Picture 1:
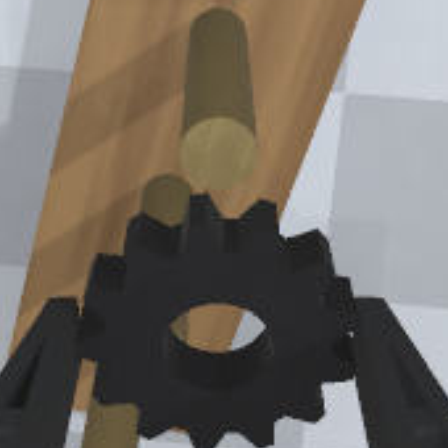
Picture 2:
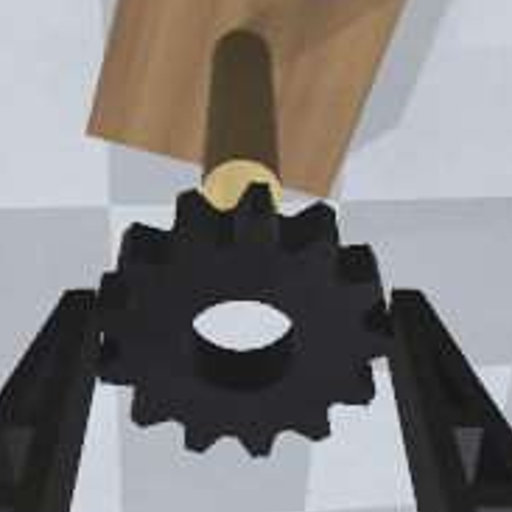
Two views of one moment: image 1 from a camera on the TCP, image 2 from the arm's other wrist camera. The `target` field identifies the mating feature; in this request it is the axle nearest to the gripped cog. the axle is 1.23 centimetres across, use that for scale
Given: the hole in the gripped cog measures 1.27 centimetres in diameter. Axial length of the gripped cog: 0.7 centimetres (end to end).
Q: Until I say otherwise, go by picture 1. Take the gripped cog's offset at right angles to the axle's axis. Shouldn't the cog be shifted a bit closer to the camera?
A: Yes
